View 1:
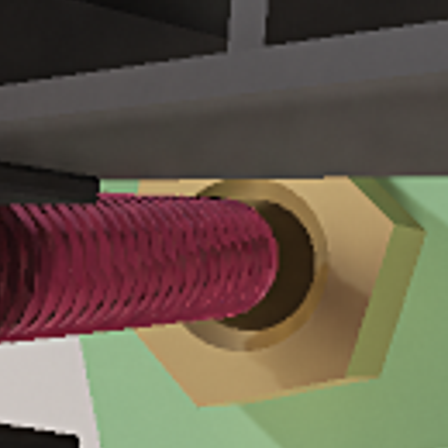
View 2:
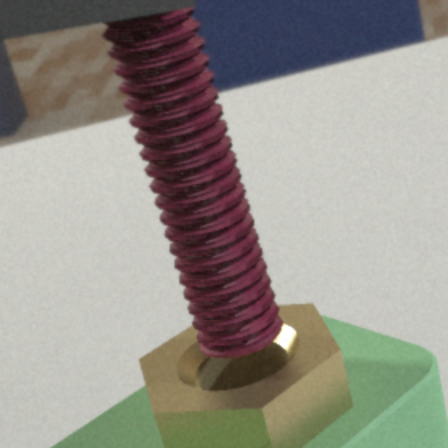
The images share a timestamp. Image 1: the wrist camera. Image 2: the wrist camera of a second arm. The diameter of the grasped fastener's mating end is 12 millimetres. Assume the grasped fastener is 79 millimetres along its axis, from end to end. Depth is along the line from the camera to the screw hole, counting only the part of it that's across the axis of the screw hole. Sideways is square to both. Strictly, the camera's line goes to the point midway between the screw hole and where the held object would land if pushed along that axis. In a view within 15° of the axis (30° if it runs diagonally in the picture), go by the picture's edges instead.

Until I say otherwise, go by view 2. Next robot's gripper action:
Tilt the grasped fastener's tail end 4° closer to the camera, pivoting on its leading end. Move the grasped fastener 1.1 mm left. Then guide it straight in.
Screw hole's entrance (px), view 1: (241, 263)
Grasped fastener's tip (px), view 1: (221, 257)
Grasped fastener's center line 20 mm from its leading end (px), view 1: (126, 261)
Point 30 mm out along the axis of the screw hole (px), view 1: (94, 246)
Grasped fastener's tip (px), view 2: (242, 338)
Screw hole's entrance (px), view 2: (238, 354)
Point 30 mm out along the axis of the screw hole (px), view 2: (186, 161)
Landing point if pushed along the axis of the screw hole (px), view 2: (246, 352)
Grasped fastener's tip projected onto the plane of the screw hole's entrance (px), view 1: (231, 258)
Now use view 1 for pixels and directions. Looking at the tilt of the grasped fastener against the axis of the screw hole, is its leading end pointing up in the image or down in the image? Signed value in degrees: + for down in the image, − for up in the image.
-4
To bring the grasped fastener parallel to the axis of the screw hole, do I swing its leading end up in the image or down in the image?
Down
